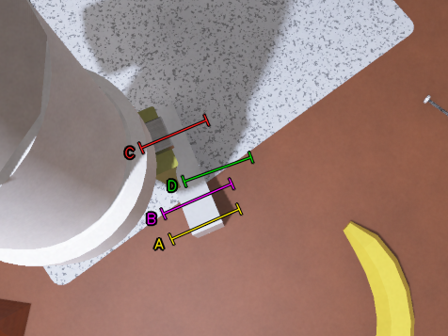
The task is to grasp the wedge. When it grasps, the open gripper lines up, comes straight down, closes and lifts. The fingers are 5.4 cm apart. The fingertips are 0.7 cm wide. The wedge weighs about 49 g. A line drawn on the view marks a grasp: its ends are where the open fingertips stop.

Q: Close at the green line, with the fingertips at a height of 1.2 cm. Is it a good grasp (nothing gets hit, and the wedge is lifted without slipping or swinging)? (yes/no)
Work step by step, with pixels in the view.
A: Open fingertips: (184, 181) and (250, 157)
Way in: a finger hits the wedge at (182, 181).
Answer: no
